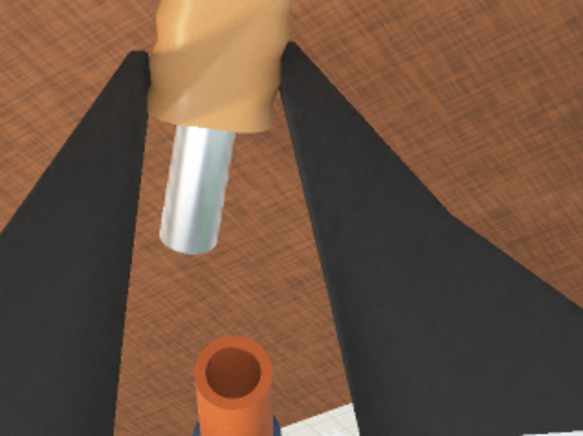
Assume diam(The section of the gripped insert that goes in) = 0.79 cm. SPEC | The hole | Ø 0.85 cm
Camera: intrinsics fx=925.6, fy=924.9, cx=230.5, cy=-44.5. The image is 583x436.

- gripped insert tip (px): (187, 239)
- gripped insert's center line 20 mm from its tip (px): (210, 101)
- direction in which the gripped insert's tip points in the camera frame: [-0.16, 0.97, 0.20]

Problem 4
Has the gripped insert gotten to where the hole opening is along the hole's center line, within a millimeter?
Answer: no
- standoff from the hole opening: 31 mm
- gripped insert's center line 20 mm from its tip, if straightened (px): (178, 136)
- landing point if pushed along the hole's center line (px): (199, 364)

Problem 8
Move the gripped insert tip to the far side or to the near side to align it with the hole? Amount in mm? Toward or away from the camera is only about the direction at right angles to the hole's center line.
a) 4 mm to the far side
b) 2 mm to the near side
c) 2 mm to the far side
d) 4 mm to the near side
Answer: b

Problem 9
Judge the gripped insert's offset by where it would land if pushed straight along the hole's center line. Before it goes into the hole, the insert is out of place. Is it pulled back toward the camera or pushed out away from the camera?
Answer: Pushed out

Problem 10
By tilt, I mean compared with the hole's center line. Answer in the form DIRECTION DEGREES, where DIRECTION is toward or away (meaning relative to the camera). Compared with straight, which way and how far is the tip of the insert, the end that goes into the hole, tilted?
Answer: toward 23

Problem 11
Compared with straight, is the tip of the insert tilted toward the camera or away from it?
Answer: The tip is tilted 23° toward the camera.

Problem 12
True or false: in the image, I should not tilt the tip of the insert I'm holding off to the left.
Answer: True

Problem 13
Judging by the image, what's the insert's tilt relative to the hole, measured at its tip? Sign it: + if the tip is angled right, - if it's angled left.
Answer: -13°
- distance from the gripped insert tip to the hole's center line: 5 mm
